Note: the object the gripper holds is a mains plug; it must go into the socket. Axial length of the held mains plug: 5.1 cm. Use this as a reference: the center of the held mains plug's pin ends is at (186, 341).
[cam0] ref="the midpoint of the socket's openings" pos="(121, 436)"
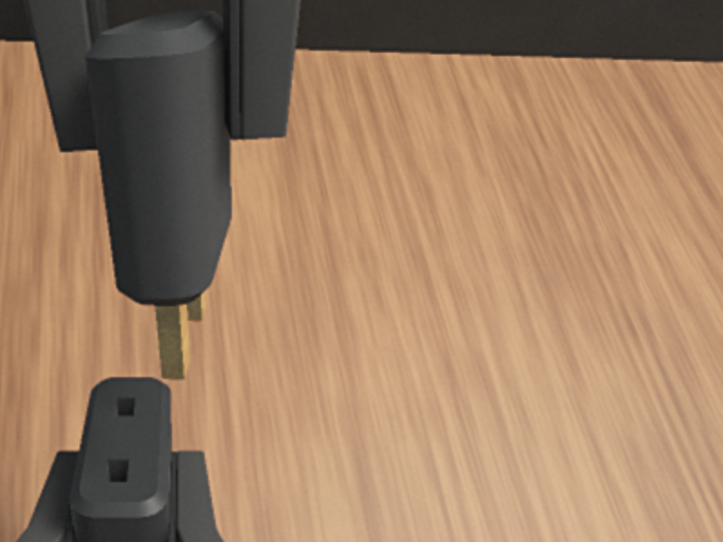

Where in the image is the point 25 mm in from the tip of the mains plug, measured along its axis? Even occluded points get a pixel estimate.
(177, 207)
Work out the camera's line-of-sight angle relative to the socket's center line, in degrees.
50
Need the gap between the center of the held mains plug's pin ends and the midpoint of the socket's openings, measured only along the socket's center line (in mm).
27
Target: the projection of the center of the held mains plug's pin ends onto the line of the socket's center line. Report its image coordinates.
(112, 331)
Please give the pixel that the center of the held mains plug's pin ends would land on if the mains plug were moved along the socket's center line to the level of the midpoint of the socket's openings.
(186, 447)
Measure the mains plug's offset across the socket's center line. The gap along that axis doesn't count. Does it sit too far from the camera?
No.
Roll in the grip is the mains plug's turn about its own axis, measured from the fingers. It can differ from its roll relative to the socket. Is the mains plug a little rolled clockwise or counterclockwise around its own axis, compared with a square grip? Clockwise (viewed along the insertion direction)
Clockwise
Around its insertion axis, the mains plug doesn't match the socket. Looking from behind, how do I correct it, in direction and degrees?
Counter-clockwise by 9°
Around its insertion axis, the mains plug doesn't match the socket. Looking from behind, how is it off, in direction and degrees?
Clockwise by 9°
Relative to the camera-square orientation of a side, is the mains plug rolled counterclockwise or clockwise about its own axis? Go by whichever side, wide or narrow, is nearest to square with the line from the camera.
Clockwise
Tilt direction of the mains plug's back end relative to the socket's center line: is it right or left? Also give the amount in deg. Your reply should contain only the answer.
3° left
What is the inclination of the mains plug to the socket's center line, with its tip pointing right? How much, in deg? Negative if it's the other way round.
3
